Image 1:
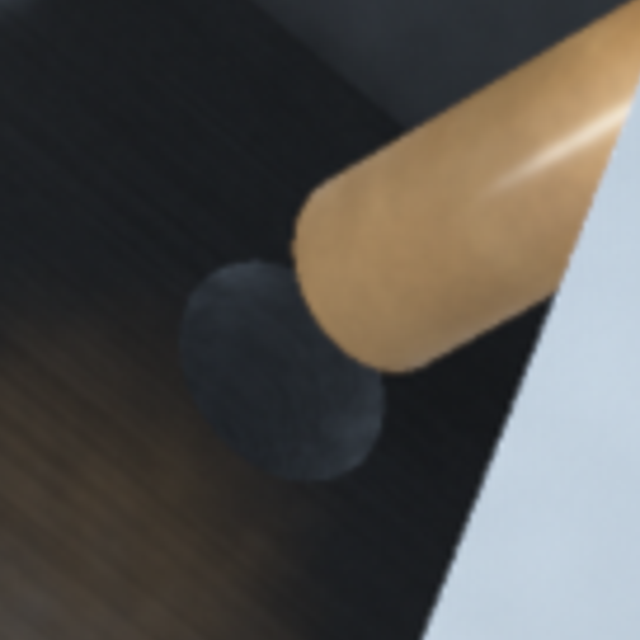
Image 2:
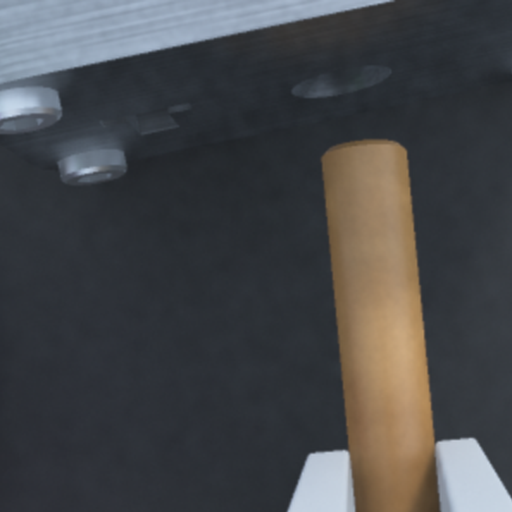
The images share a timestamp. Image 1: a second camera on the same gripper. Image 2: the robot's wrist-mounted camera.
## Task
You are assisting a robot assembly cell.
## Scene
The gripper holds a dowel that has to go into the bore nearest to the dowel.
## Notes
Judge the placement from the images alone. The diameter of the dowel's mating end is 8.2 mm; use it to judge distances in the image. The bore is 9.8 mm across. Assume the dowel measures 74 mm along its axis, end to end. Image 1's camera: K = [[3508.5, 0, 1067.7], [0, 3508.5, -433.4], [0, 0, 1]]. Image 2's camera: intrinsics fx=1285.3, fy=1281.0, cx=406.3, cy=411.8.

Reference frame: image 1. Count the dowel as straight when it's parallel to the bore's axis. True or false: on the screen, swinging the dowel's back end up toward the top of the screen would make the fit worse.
False
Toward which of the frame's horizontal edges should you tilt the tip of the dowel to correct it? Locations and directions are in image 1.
Toward the bottom edge
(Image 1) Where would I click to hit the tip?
(367, 278)
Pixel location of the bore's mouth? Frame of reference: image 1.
(283, 369)
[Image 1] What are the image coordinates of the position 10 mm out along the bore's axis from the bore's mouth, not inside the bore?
(426, 253)
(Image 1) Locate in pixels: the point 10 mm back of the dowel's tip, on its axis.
(534, 182)
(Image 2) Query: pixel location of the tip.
(363, 148)
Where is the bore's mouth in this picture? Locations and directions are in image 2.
(341, 82)
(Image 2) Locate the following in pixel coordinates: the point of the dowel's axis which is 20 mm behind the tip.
(383, 354)
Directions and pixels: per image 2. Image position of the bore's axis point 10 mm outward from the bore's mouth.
(363, 183)
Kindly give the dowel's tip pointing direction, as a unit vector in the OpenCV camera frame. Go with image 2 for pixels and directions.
[-0.10, -1.00, 0.02]
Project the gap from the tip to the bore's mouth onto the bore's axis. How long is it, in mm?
7 mm
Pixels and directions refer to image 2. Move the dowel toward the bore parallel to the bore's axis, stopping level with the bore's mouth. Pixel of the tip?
(348, 81)
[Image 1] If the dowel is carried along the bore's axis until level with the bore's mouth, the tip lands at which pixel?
(273, 354)
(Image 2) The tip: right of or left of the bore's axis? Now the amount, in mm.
1 mm right
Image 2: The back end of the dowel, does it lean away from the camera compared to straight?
No
